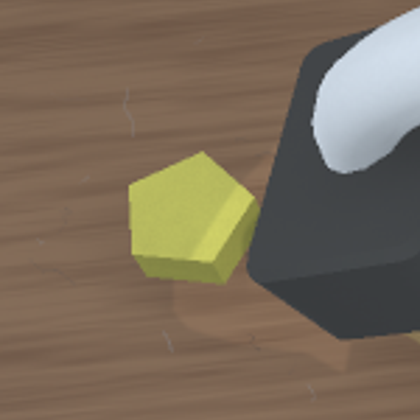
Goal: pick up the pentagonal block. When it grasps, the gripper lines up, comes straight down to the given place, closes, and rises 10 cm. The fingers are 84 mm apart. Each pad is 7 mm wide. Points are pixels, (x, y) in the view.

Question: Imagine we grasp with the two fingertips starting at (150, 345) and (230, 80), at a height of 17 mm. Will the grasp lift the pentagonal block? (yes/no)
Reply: no
